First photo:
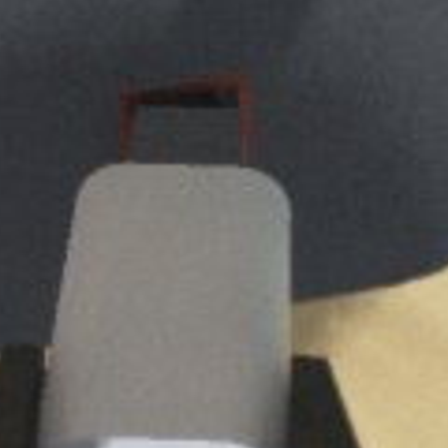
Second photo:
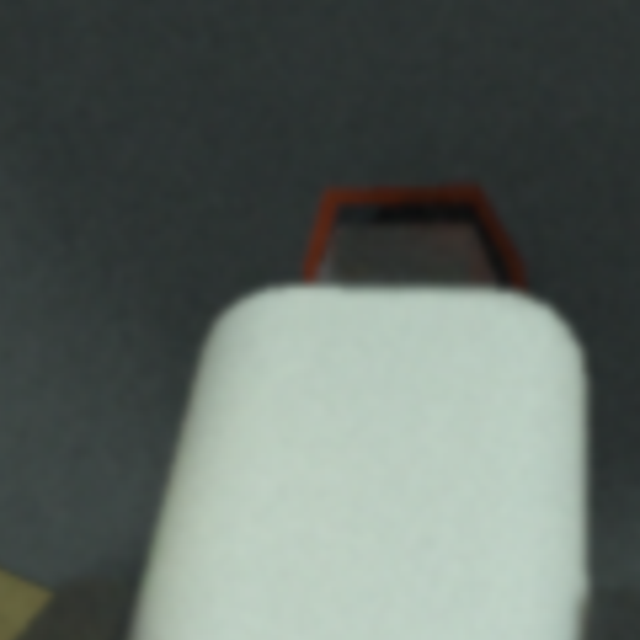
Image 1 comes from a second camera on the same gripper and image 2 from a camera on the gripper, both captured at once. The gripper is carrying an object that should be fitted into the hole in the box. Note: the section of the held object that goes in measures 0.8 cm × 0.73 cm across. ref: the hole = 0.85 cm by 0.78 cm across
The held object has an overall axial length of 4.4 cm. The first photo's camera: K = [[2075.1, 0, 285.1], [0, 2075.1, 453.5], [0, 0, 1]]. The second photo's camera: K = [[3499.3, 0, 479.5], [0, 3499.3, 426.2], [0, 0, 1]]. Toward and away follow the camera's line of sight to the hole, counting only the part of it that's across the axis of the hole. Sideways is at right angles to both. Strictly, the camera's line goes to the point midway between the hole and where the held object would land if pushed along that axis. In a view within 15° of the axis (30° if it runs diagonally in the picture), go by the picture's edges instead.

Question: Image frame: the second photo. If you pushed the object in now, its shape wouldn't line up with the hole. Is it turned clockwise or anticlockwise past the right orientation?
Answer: It's turned clockwise past it.

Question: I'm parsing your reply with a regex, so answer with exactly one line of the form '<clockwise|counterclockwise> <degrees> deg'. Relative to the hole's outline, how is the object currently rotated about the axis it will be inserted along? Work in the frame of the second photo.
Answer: clockwise 7 deg
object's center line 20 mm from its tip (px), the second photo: x=382, y=500
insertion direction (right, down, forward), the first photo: [-0.18, -0.57, 0.80]
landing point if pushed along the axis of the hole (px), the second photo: x=416, y=288

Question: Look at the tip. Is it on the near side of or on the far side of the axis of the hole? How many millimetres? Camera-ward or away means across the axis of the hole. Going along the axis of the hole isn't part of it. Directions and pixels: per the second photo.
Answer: 0.1 mm to the far side
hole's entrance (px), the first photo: x=187, y=140
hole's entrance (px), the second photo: x=415, y=286
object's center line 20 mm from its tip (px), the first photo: x=178, y=291
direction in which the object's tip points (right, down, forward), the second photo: [0.02, -0.40, 0.92]
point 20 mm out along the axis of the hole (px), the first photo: x=230, y=270
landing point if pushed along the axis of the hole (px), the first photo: x=186, y=138
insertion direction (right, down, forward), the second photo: [0.21, -0.41, 0.89]
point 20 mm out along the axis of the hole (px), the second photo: x=295, y=483

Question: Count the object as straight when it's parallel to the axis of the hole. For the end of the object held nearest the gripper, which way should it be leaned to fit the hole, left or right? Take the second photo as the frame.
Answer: left

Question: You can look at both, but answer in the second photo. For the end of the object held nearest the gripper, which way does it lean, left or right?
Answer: right
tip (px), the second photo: x=406, y=305

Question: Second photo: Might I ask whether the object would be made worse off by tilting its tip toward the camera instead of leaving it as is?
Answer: No

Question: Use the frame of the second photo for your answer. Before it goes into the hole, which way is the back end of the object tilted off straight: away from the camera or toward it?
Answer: The back end is tilted 7° toward the camera.
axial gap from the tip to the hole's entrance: 1.9 mm
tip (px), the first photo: x=190, y=150
